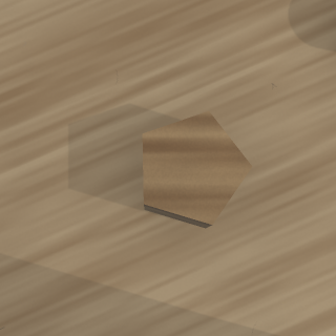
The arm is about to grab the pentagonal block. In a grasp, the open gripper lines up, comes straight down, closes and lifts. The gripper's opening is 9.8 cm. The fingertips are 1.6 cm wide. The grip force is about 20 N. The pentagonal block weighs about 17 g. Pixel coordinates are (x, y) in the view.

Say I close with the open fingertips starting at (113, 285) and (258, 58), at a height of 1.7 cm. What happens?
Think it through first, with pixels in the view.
Way in: clear.
The fingers overlap it by 1.0 cm from their tips.
Width at the pads: 3.8 cm
Once gripped, the pads press on it about 5° from head-on.
Weight: about 17 g
Center of mass: (189, 172), 0.2 cm horizontally from the middle of where it's gripped
The pads can hold that.
Answer: It's held firmly, and lifts cleanly.
